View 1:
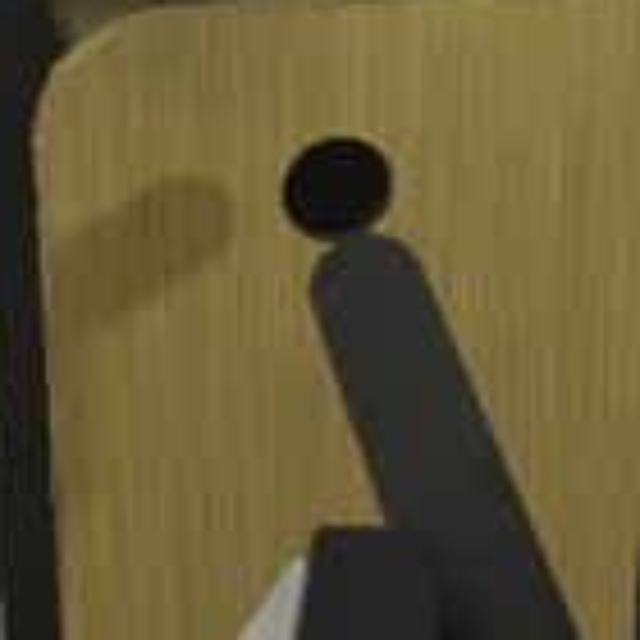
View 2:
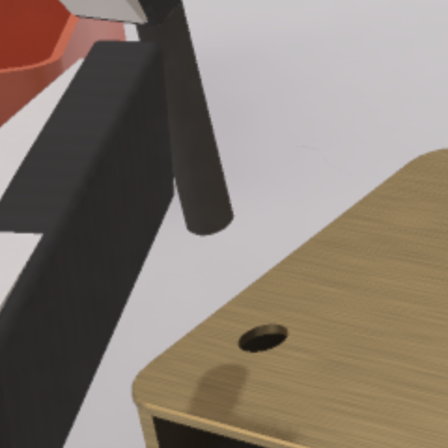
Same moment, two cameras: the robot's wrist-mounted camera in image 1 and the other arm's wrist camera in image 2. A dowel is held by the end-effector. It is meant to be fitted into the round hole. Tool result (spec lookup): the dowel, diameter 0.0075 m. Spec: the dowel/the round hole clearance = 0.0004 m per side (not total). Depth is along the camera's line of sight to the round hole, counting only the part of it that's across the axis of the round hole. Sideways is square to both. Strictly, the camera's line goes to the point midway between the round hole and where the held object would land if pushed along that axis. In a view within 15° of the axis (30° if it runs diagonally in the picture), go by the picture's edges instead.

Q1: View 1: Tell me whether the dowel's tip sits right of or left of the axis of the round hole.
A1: Left
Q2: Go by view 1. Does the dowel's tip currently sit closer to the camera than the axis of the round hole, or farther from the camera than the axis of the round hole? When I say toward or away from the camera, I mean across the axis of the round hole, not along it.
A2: Closer
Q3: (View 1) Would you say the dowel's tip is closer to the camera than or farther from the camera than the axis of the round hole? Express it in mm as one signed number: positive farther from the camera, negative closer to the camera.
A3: -4.1
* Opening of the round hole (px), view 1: (337, 190)
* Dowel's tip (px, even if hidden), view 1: (365, 282)
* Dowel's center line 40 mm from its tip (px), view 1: (496, 627)
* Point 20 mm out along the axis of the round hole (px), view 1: (406, 308)
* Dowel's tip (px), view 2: (211, 224)
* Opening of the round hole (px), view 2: (263, 338)
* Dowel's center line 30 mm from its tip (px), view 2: (169, 54)
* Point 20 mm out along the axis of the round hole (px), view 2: (240, 227)
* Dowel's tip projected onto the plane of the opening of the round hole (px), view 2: (236, 345)
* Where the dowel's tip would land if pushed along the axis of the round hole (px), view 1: (293, 155)
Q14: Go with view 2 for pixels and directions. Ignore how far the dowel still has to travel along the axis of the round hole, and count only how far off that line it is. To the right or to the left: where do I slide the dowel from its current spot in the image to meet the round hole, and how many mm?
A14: To the right, 4.3 mm
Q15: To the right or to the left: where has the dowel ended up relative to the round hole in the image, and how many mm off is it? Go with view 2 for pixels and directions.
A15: To the left, 4.3 mm
